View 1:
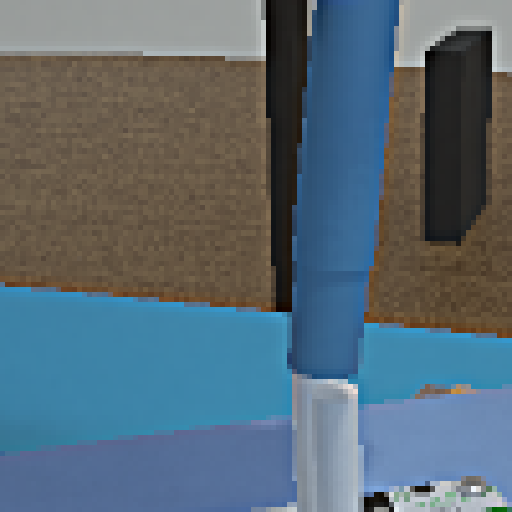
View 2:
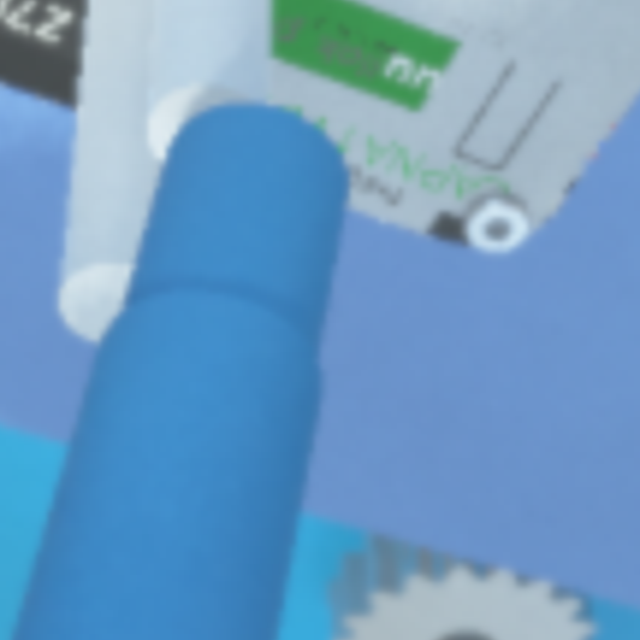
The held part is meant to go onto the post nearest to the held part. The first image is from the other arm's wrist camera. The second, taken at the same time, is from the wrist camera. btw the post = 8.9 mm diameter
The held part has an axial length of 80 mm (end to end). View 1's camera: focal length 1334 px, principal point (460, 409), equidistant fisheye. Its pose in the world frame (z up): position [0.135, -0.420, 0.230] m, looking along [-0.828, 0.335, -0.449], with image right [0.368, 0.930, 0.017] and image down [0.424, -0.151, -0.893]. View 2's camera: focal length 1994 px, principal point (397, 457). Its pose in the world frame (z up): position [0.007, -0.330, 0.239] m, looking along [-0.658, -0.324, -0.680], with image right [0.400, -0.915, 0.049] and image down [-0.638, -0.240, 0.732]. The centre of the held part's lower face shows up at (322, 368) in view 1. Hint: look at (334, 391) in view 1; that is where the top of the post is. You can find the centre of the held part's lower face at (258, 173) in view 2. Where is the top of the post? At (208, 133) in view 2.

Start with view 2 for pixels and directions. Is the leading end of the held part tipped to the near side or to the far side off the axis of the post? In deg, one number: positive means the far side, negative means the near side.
-2
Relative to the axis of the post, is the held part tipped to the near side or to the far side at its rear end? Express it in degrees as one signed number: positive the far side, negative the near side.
2
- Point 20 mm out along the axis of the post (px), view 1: (332, 290)
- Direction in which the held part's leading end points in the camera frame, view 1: [-0.11, 0.94, 0.33]
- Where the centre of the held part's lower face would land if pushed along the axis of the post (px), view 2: (257, 118)
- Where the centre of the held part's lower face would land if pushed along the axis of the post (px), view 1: (323, 399)
